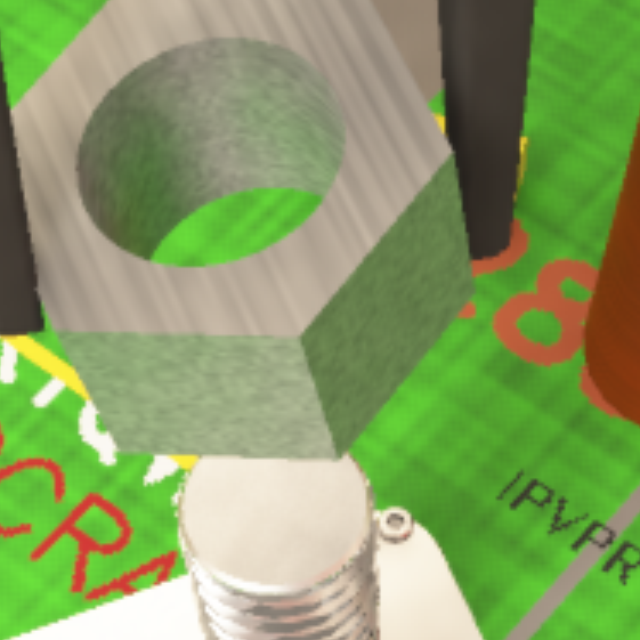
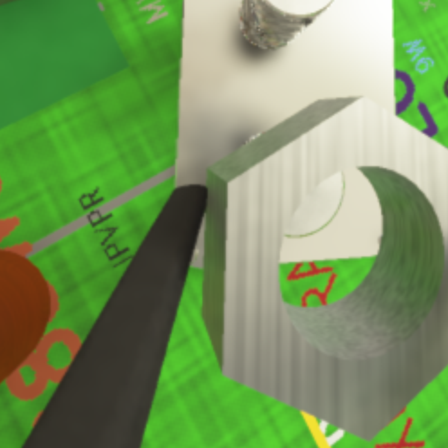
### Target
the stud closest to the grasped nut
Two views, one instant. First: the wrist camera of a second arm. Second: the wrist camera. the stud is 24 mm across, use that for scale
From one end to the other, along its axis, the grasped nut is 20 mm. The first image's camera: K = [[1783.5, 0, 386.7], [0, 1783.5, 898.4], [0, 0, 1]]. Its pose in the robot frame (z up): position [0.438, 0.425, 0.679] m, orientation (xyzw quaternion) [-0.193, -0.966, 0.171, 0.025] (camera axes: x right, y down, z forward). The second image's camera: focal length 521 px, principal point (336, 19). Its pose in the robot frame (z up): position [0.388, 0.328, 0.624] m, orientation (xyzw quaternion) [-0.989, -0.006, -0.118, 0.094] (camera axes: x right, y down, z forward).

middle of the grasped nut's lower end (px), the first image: (257, 290)
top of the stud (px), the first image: (274, 503)
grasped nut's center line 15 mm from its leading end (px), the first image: (223, 190)
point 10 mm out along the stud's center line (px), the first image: (267, 455)
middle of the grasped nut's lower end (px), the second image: (317, 229)
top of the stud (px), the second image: (298, 186)
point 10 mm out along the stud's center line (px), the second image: (305, 192)
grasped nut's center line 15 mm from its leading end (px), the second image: (351, 250)
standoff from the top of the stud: 33.3 mm
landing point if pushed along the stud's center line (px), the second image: (289, 201)
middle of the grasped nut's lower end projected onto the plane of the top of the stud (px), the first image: (281, 476)
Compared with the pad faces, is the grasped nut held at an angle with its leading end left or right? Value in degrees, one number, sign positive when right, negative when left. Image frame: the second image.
-21.2
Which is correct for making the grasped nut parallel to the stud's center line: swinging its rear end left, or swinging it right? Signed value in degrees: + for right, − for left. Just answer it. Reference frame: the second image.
-7.6
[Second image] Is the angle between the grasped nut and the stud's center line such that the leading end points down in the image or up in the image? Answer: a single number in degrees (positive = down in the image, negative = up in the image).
-0.7
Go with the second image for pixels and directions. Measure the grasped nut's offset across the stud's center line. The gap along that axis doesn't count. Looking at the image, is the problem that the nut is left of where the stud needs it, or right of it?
It's left of it.
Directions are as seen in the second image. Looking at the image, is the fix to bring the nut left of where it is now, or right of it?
The fix is to bring it right.
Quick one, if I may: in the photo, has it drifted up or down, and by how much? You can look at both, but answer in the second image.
Down, 3.2 mm
